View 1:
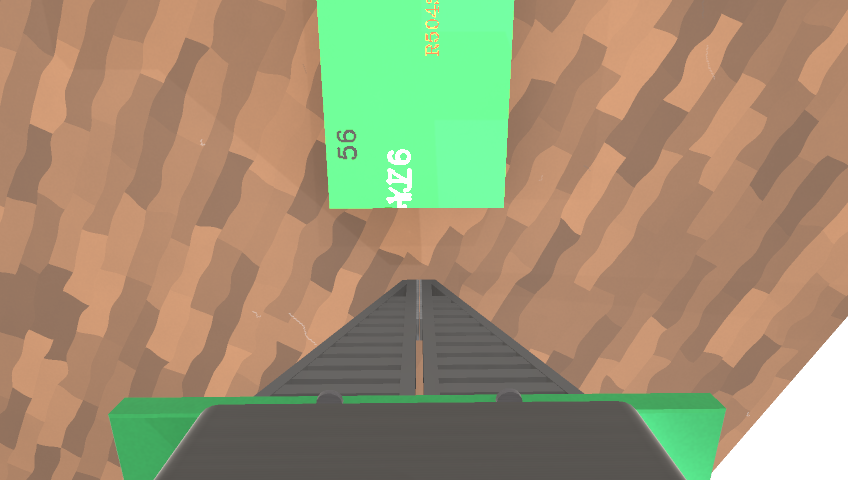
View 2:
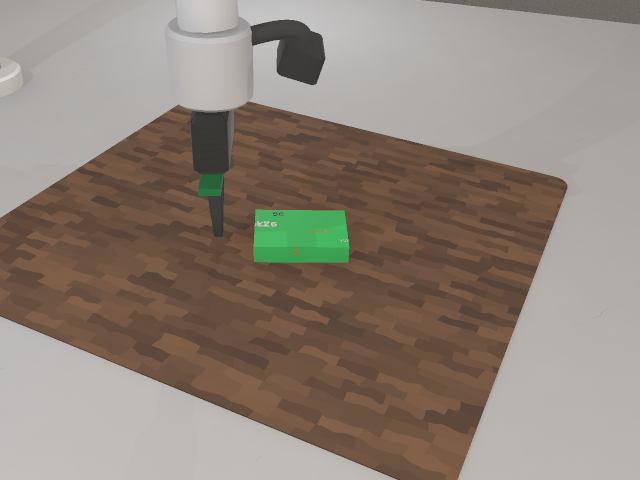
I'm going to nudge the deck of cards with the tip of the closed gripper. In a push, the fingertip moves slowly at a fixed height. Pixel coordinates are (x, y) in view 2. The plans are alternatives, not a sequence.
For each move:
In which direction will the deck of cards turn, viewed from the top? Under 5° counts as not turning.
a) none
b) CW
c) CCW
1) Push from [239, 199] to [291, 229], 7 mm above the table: c
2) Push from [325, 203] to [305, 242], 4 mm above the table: b
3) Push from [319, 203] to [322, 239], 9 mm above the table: b
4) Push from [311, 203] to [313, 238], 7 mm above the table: b
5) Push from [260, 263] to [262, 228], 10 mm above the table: b
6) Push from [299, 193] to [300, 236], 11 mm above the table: a
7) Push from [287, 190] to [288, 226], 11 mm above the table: c
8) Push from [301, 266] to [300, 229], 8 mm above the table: a
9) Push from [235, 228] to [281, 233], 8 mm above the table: a
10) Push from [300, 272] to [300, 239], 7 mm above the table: a
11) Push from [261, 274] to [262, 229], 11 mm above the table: b
